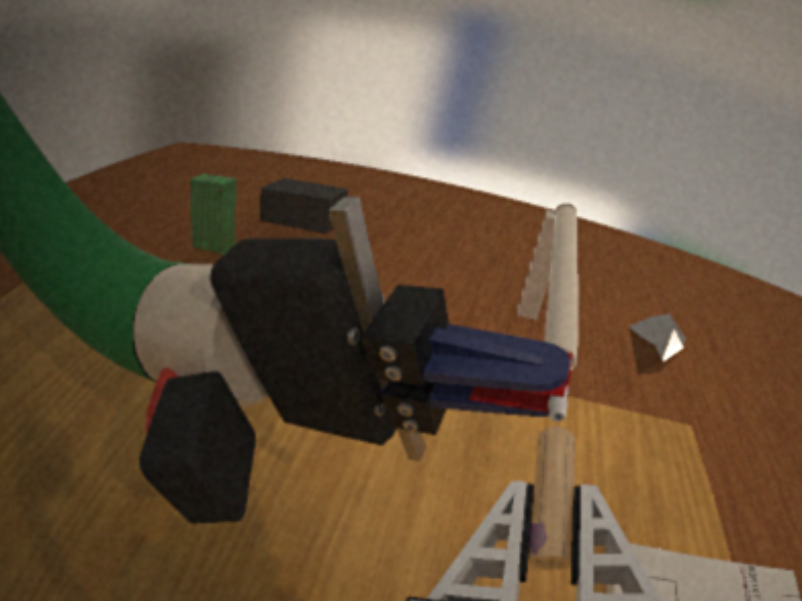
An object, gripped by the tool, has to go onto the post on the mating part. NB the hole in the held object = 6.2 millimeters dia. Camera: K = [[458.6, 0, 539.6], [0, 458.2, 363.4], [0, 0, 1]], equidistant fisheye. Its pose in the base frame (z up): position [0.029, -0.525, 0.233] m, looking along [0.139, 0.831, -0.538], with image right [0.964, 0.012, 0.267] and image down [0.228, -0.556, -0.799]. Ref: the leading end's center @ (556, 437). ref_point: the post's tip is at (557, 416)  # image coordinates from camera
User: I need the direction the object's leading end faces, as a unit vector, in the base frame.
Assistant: [0.00, 0.98, 0.19]
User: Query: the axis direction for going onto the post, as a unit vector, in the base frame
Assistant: [0.00, 0.98, 0.19]
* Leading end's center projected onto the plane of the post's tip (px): (557, 416)
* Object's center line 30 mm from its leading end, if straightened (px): (551, 536)
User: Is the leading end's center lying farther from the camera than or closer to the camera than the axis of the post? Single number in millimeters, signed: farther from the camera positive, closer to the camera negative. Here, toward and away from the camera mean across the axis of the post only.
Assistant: 0.0
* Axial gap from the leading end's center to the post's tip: 7.3 mm
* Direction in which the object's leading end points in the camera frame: [0.06, -0.70, 0.71]
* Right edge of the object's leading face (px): (574, 438)
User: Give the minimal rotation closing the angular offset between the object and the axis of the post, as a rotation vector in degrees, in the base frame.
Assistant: [0, 0, 0]
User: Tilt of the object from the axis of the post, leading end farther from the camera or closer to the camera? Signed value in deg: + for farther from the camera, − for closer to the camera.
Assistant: 0
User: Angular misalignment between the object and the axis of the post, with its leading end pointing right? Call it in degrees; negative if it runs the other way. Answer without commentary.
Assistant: 0
